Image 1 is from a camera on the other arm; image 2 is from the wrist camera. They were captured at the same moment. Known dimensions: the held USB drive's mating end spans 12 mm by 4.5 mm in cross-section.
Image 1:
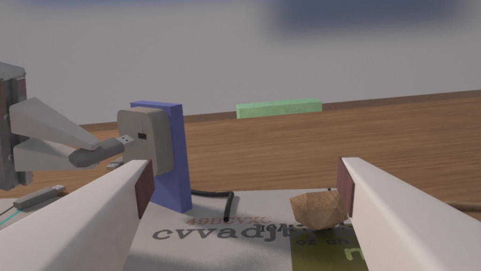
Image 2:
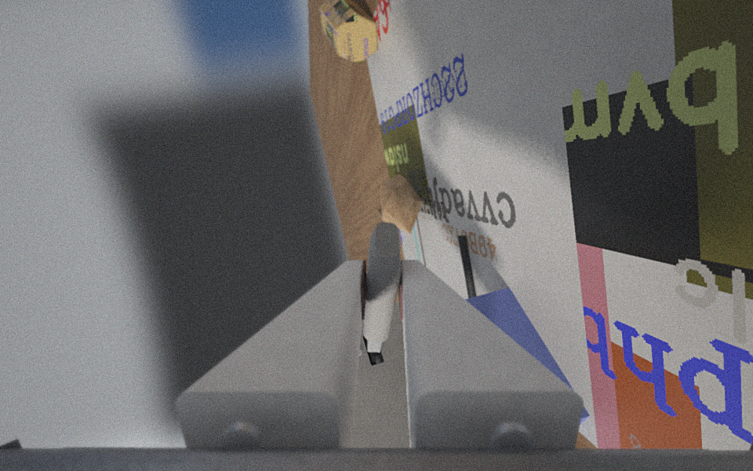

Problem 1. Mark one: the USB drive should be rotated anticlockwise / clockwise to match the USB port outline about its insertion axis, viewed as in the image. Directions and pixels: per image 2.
anticlockwise
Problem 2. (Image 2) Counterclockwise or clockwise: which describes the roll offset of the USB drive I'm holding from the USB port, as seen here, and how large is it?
Clockwise, 17°.
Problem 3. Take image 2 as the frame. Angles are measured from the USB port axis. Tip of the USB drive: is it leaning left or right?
Left.
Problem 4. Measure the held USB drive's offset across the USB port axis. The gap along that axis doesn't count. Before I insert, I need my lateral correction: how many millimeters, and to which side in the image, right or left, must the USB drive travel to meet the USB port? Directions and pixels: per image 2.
0.6 mm, left
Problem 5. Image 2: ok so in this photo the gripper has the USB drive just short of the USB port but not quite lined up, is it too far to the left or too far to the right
too far to the right
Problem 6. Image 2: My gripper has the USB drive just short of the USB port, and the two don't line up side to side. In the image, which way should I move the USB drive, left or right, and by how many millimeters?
Left, 0.6 mm
